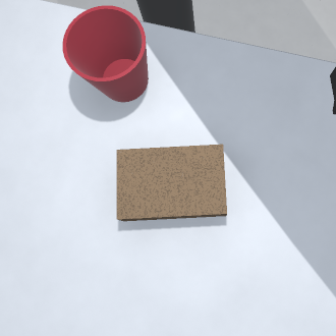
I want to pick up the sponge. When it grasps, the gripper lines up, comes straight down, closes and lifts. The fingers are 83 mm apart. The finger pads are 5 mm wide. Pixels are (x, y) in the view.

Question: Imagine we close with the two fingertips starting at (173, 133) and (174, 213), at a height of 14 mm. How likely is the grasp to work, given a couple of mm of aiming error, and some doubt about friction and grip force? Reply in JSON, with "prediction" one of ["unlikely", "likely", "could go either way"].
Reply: {"prediction": "unlikely"}
